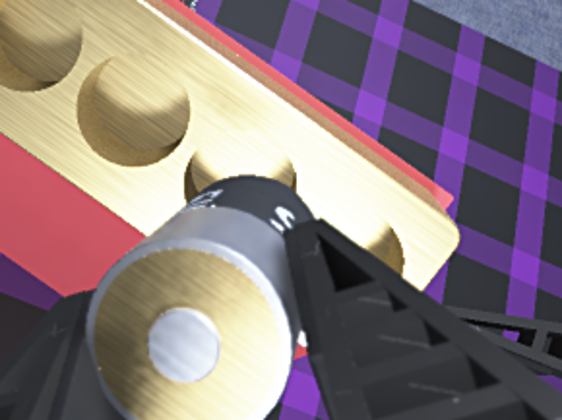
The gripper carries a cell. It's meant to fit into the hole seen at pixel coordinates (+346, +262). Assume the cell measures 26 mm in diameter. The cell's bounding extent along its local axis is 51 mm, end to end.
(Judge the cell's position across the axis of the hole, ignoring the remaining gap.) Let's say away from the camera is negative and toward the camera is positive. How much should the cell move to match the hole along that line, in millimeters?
-23.3 mm

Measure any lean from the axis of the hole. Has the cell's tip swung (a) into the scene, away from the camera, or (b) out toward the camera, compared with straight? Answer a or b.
a

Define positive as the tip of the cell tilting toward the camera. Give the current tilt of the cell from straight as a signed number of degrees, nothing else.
-4.4

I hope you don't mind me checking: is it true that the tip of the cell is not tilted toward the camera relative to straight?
Yes

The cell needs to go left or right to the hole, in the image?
Right

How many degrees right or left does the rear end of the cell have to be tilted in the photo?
7.3° right.
